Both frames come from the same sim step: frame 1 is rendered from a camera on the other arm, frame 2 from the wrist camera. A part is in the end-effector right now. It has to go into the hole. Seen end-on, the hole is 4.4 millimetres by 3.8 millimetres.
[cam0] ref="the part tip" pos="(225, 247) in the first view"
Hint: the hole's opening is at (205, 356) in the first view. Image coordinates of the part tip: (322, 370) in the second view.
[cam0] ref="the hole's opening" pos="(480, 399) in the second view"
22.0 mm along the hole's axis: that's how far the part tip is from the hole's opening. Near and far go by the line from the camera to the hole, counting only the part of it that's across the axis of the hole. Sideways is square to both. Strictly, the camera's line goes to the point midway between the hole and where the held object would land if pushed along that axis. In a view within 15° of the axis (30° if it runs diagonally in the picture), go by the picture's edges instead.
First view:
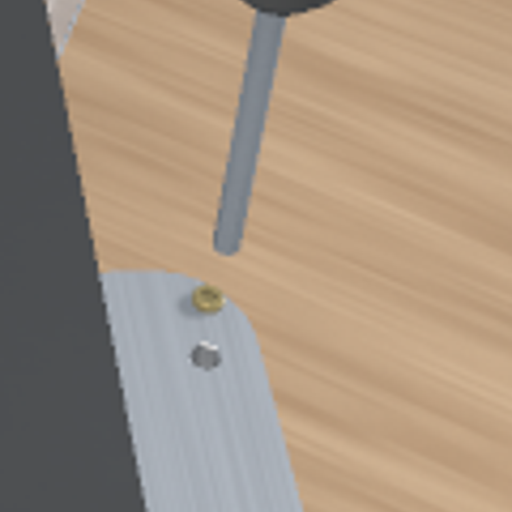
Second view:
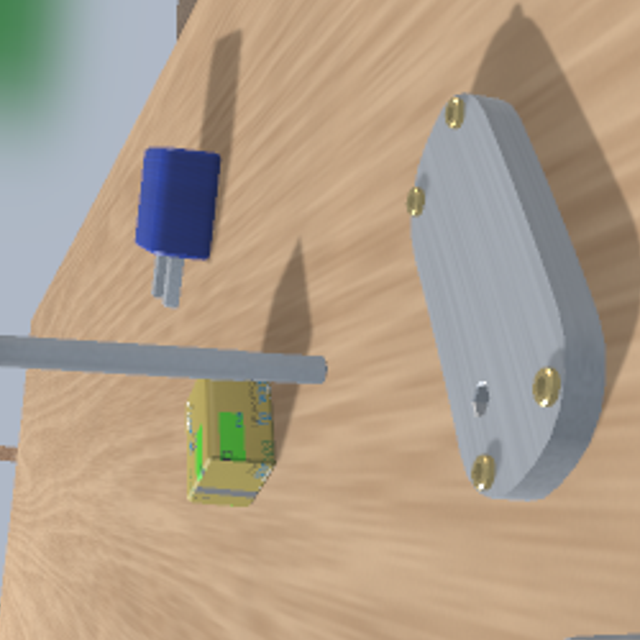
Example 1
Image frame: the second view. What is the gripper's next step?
Swing the part's rear end 3 deg toward the top of the picture and 4 deg away from the viewer, pivoting on its leading end. Shift the part 1.4 mm toward the bottom of the picture and 0.6 mm away from the viewer. Then push it straight in.
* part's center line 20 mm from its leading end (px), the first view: (249, 126)
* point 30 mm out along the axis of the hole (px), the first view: (247, 200)
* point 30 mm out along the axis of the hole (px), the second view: (256, 375)
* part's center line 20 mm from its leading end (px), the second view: (161, 360)
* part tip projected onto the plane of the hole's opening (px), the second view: (484, 388)
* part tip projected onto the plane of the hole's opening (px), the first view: (195, 360)
